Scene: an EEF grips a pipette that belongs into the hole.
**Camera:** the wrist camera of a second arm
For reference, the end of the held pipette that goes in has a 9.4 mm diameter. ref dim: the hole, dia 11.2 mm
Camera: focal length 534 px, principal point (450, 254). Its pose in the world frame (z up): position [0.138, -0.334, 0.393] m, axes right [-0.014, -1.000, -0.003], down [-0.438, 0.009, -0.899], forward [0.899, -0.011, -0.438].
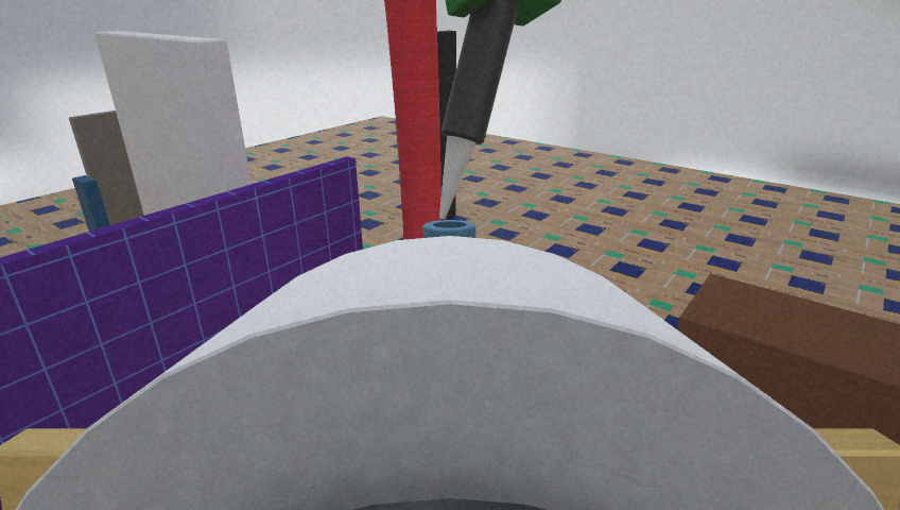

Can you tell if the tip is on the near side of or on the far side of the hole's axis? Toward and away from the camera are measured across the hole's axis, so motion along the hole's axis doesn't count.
Near side
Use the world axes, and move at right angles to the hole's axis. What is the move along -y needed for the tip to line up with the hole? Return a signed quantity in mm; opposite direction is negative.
2.5
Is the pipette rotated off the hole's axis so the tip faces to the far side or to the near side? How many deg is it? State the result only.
Near side, 8.5°
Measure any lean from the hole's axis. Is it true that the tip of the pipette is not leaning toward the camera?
No
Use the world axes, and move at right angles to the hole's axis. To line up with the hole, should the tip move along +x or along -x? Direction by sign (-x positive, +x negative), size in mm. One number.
-8.0
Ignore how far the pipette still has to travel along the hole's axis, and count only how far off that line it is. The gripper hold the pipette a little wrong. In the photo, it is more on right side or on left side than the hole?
Left side
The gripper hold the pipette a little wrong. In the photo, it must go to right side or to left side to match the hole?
Right side
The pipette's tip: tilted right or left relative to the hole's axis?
Left
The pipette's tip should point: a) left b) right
b
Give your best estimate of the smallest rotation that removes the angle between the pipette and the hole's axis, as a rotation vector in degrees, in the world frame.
[-14, -8, 3]
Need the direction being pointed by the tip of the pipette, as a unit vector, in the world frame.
[-0.34, 0.25, -0.91]
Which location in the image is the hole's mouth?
(449, 224)
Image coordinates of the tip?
(442, 218)
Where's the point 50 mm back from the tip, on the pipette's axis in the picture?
(481, 60)
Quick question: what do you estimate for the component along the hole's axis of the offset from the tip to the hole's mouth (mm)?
3.5 mm
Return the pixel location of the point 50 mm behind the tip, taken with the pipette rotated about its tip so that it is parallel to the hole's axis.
(440, 50)
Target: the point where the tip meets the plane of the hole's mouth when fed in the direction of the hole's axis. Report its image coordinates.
(442, 229)
